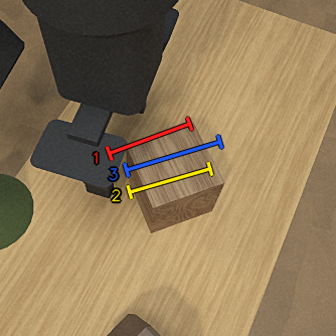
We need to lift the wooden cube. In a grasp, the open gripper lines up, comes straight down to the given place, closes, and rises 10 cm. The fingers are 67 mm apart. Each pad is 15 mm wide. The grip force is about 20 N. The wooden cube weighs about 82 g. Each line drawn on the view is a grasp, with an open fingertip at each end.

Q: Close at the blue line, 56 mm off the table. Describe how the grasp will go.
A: The fingers miss it, and close on air.
